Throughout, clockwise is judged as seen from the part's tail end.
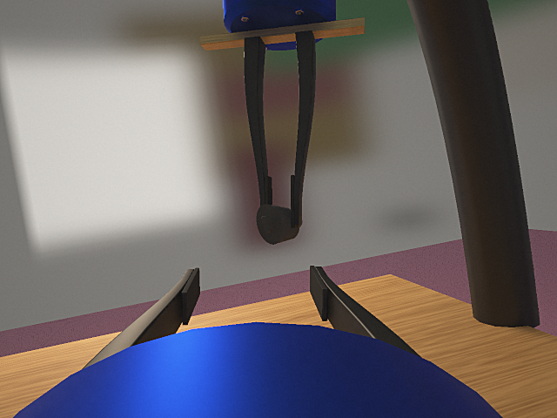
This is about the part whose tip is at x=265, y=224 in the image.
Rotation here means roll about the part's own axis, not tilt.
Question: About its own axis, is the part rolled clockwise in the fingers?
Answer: yes
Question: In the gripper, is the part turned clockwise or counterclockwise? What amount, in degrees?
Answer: 17 deg clockwise
